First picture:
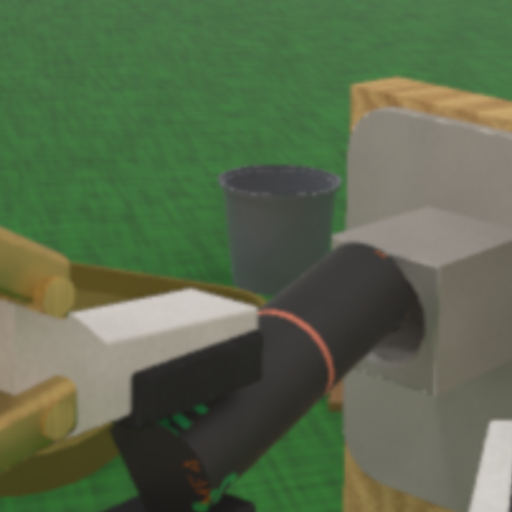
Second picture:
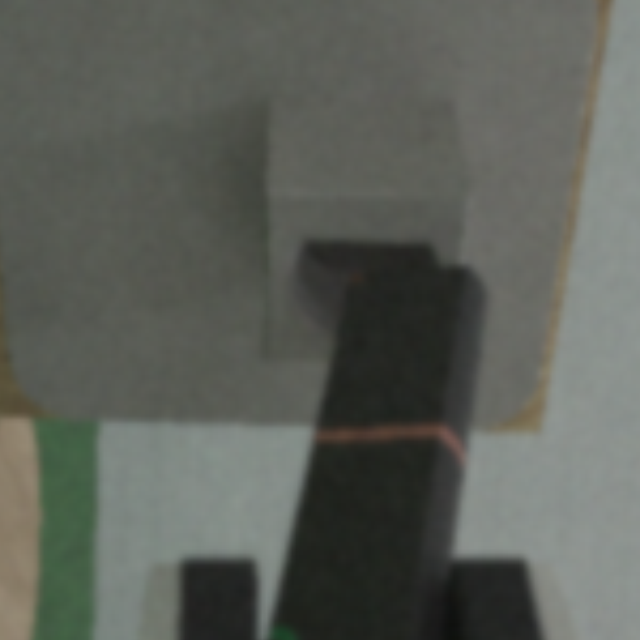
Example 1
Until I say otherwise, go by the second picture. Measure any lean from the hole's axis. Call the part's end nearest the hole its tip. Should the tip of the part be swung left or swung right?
It should be swung left.
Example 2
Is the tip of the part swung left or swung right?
It's swung right.
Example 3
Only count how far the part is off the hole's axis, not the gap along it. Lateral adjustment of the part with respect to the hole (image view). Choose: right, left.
Left
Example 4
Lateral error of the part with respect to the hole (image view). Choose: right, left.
Right
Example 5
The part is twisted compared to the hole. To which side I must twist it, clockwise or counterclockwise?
Clockwise
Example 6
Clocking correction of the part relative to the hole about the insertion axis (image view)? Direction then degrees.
CW 17 deg
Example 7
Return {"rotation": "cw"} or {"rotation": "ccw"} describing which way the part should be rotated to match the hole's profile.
{"rotation": "cw"}
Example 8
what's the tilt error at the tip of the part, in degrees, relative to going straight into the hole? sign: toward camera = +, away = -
+11°
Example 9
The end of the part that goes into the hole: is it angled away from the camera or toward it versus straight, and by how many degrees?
Toward the camera, 11°
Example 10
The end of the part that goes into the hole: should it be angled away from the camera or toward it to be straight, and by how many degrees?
Away from the camera, 11°
